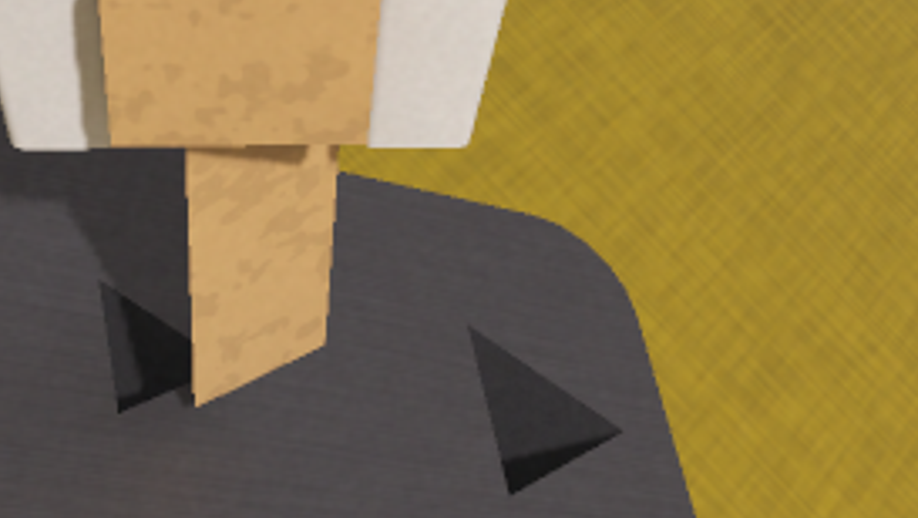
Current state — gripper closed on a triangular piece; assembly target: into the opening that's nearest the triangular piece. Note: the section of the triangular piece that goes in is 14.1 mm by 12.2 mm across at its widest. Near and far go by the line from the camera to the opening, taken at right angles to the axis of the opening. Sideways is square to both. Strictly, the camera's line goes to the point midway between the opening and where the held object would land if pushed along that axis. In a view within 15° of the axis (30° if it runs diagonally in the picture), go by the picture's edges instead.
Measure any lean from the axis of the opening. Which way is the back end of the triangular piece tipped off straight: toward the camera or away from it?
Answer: The back end is tipped toward the camera.

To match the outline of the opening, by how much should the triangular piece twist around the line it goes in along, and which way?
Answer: Anticlockwise, 9°.

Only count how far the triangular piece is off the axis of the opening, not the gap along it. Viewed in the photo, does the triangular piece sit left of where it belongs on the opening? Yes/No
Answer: No

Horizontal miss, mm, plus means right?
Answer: 6.1 mm

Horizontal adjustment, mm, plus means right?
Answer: -6.1 mm

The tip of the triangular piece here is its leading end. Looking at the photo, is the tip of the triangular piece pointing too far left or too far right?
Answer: It's pointing too far right.
